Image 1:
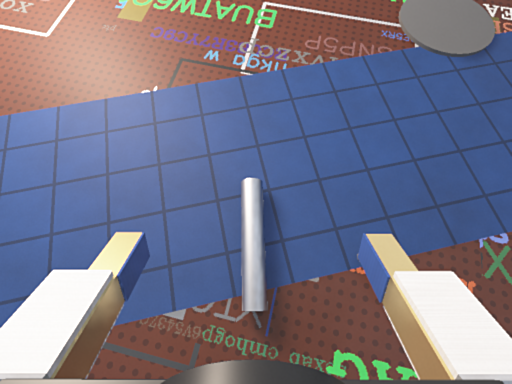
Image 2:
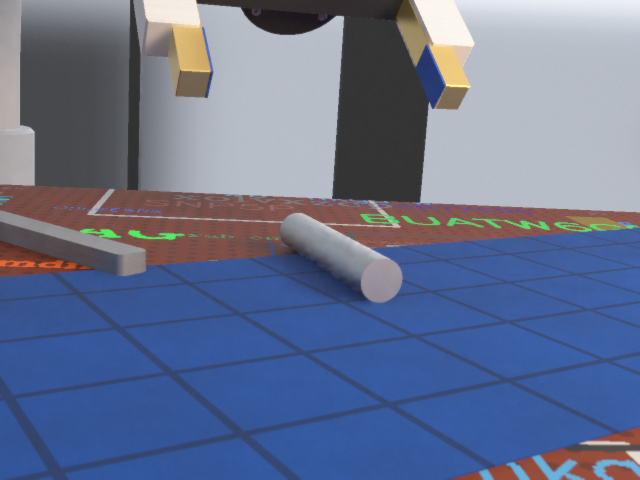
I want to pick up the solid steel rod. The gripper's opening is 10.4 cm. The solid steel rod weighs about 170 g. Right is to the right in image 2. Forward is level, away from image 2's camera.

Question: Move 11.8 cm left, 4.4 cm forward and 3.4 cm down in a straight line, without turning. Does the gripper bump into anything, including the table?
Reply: No.
